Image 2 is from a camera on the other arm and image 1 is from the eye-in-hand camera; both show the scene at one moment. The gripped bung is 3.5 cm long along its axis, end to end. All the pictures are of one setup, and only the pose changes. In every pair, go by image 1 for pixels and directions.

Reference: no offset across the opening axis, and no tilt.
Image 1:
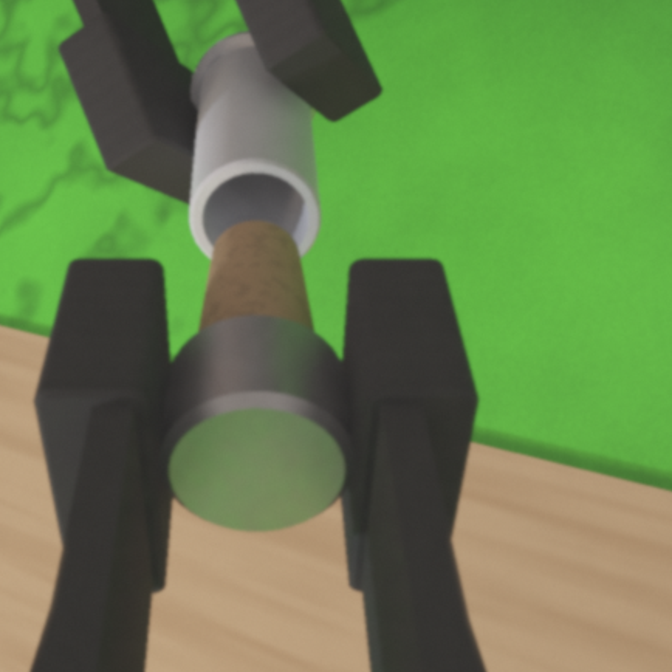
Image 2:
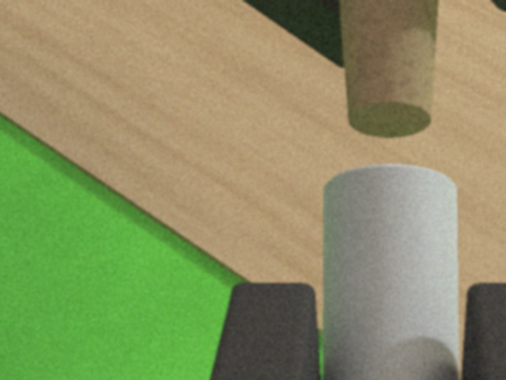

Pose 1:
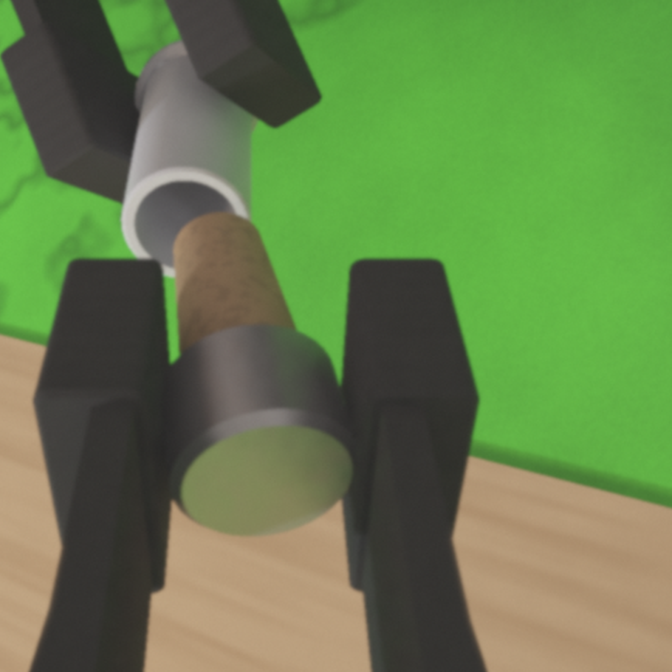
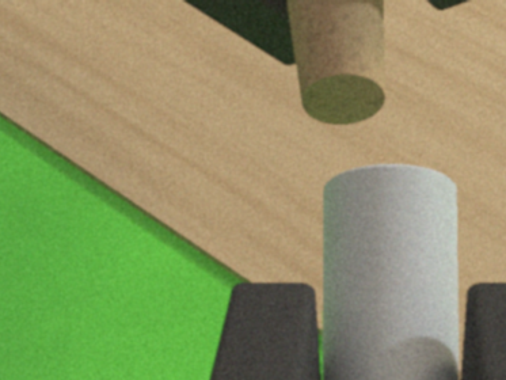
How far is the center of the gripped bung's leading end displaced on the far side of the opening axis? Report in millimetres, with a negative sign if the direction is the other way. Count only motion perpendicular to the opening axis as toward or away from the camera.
-4.1

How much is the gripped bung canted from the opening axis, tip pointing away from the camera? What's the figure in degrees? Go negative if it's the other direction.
-4
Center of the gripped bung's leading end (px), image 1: x=218, y=249
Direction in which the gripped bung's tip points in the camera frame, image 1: [-0.17, -0.71, 0.68]

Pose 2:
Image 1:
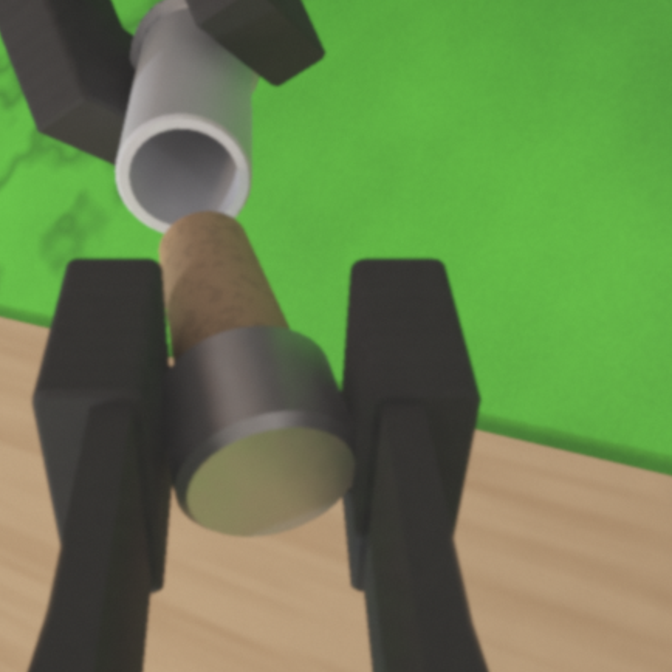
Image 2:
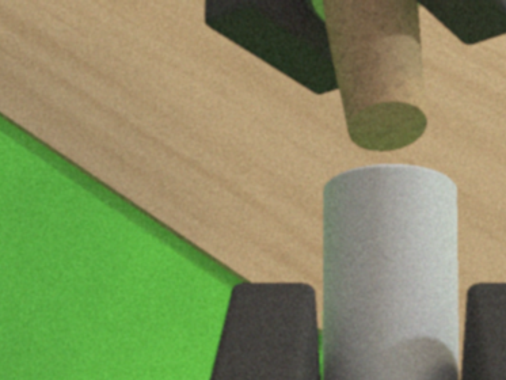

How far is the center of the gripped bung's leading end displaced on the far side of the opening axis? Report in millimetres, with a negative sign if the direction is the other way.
3.1

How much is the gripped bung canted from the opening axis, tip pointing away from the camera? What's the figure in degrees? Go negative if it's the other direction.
-5
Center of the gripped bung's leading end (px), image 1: x=203, y=247
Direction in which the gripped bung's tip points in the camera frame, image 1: [-0.23, -0.72, 0.66]

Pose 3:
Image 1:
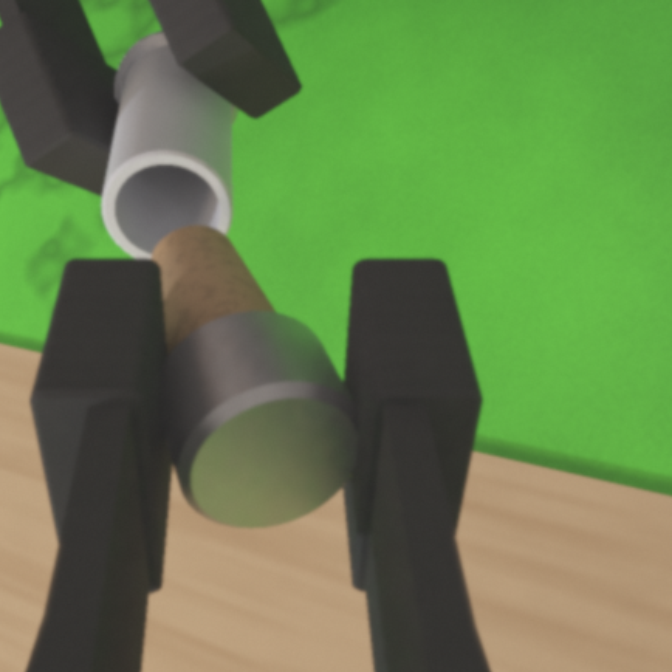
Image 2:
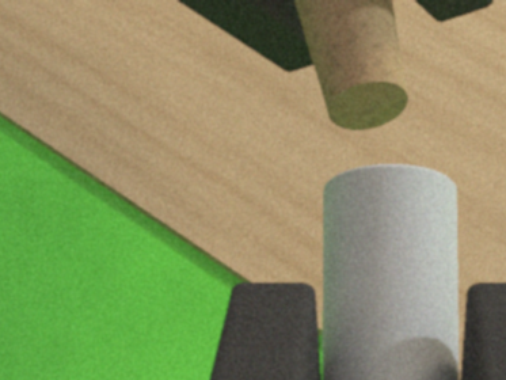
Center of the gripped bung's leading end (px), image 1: x=193, y=264
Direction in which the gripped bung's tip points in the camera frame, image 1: [-0.28, -0.62, 0.74]

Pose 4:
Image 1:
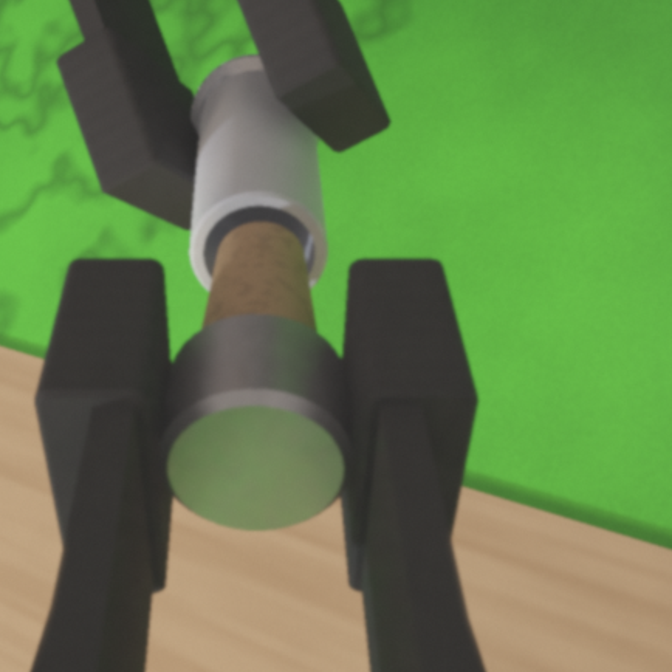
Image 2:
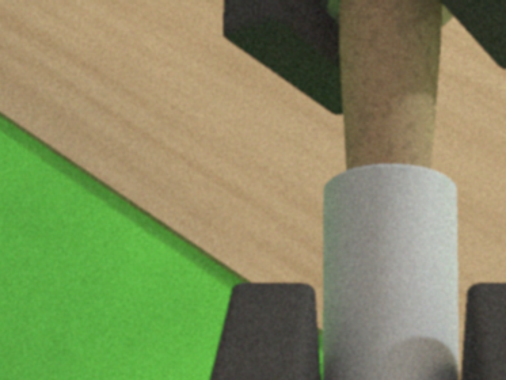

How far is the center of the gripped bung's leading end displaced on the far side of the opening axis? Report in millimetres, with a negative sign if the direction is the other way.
0.1

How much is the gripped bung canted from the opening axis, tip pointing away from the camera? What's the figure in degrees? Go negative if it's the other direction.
0
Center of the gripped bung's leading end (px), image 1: x=261, y=260
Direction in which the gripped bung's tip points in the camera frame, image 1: [0.00, -0.64, 0.77]
